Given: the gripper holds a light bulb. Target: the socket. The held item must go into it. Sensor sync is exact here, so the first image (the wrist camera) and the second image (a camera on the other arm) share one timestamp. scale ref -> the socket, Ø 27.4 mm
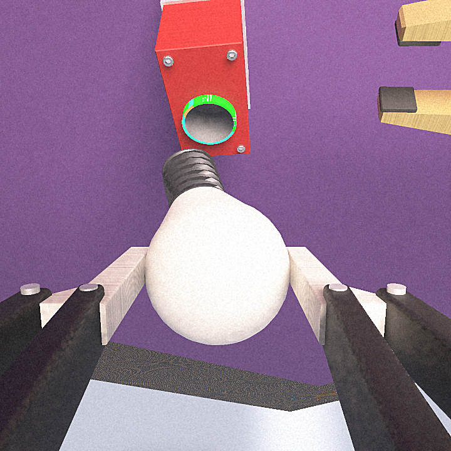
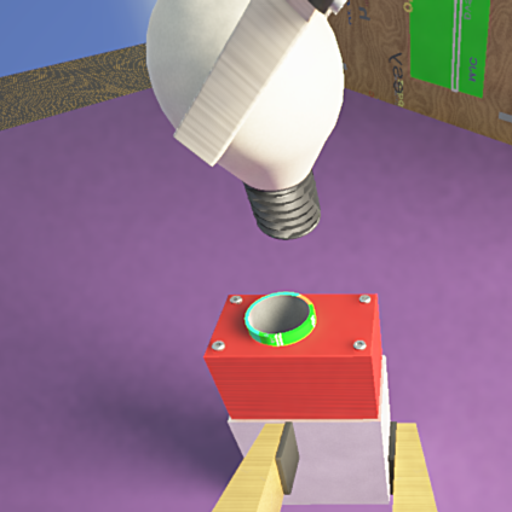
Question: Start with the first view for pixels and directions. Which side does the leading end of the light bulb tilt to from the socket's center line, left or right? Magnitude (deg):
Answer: left, 14°
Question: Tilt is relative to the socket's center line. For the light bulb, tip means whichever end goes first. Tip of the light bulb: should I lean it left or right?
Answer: Right.
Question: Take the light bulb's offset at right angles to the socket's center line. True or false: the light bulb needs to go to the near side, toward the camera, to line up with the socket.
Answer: False
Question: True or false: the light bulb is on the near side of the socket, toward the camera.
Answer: True
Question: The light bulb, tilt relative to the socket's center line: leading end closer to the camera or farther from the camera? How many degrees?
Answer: farther, 5°
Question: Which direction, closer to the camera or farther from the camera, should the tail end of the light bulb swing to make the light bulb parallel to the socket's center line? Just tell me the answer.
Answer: farther
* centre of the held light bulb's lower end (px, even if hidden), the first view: (188, 168)
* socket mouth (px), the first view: (209, 123)
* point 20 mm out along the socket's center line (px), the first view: (208, 149)
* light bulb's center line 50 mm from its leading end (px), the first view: (212, 252)
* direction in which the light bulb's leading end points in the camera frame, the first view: [-0.25, -0.75, 0.61]
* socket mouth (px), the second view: (279, 313)
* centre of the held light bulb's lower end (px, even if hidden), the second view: (289, 217)
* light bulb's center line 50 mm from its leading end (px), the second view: (257, 100)
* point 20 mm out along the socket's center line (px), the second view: (270, 277)
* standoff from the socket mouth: 44.3 mm
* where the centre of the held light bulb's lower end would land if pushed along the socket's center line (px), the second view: (307, 303)
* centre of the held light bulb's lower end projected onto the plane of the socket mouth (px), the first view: (192, 108)
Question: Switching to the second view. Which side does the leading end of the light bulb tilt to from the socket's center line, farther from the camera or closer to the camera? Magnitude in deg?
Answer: farther, 15°
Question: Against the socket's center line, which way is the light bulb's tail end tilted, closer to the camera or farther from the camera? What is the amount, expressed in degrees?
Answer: closer, 15°
